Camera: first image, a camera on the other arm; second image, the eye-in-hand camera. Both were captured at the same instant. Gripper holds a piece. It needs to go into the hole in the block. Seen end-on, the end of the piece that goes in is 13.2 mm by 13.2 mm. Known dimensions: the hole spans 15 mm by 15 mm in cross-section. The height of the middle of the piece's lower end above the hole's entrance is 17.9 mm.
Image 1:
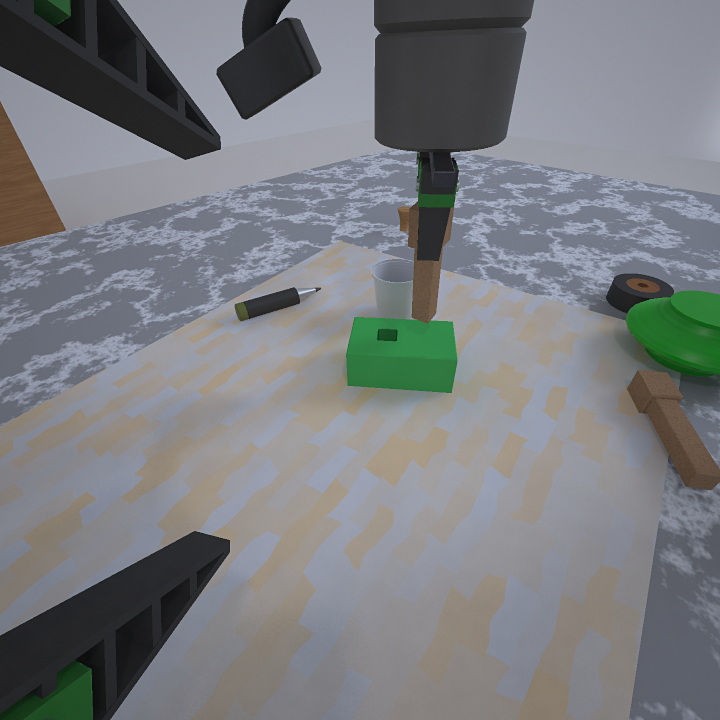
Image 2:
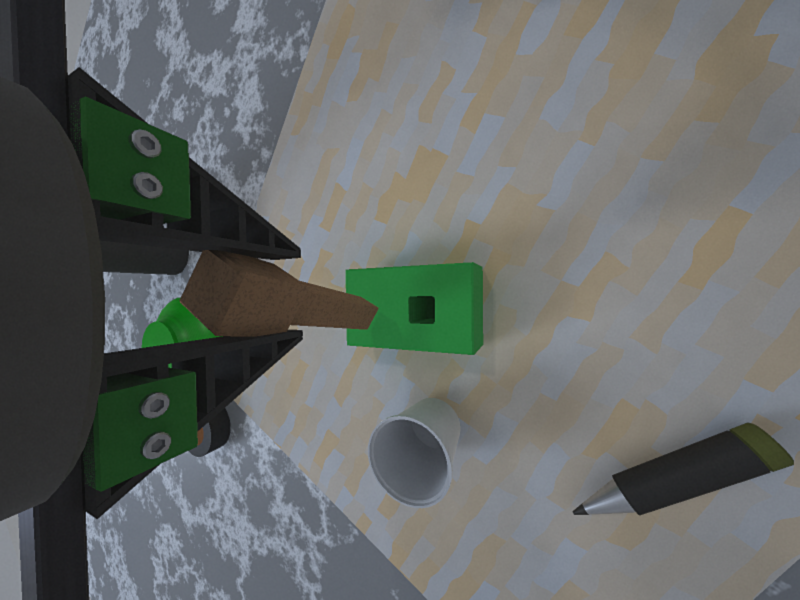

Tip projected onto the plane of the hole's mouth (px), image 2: (380, 310)
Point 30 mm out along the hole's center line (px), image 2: (398, 314)
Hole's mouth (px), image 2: (421, 310)
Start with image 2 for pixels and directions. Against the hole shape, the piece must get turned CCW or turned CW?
CCW
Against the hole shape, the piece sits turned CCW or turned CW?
CW
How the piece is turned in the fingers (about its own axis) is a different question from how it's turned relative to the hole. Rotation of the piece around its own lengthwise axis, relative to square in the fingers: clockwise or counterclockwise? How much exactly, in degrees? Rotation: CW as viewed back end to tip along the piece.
Clockwise, 28.3°
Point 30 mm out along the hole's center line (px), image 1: (388, 299)
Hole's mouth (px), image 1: (387, 334)
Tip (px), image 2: (363, 313)
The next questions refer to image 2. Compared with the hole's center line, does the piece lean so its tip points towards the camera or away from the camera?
Away
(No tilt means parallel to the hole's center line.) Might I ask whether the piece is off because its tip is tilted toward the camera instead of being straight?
No
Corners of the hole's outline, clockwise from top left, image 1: (378, 328), (397, 329), (396, 341), (376, 340)
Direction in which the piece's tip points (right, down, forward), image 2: [0.39, 0.12, 0.91]
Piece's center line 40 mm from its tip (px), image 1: (427, 268)
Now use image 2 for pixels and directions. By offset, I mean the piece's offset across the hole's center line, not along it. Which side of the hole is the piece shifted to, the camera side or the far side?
The far side, 25.3 mm.
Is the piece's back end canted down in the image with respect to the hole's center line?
No
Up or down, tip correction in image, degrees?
Up 8.3°
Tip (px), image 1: (423, 315)
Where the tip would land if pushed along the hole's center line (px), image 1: (421, 335)
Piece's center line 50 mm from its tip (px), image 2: (296, 302)
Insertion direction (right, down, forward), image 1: [0.03, 0.78, 0.63]
